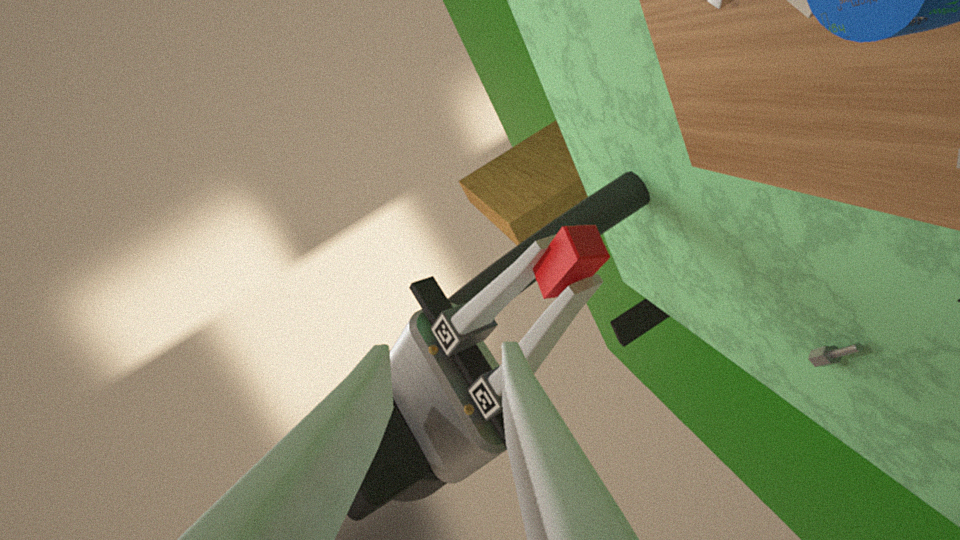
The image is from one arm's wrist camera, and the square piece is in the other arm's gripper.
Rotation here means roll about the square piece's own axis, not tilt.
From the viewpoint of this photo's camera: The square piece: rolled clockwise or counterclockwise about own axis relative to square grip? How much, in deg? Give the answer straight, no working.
clockwise, 17°

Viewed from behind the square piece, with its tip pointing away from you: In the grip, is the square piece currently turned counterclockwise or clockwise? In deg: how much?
counterclockwise, 17°

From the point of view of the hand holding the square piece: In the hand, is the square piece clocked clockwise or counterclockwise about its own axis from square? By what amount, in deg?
counterclockwise, 17°

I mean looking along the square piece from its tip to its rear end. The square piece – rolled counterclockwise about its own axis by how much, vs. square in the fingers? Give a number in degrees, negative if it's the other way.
-17

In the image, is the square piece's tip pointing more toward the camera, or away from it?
toward
